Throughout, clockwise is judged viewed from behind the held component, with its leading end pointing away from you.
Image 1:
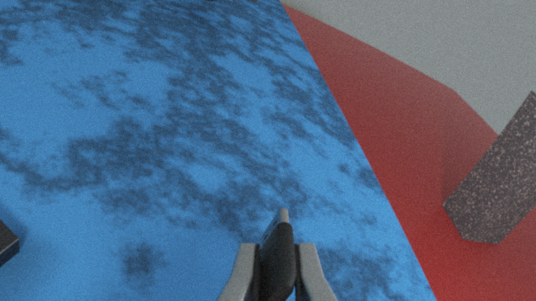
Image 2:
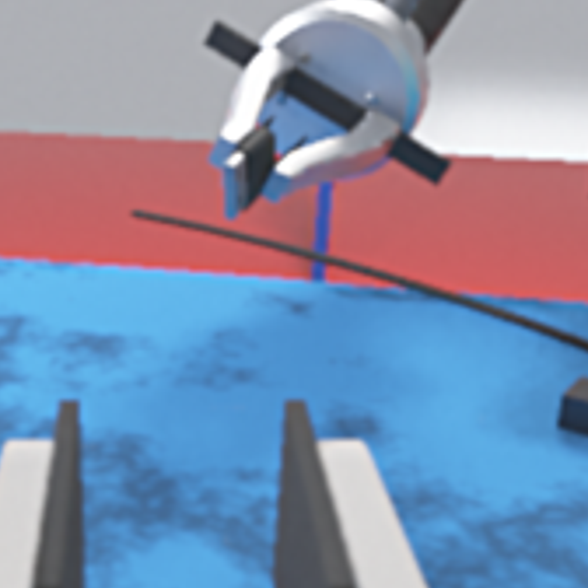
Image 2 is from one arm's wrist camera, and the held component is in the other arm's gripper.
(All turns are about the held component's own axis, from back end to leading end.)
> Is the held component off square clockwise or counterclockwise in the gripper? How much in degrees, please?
clockwise, 28°
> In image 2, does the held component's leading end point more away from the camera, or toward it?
toward
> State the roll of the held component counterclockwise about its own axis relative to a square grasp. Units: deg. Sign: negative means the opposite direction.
-28
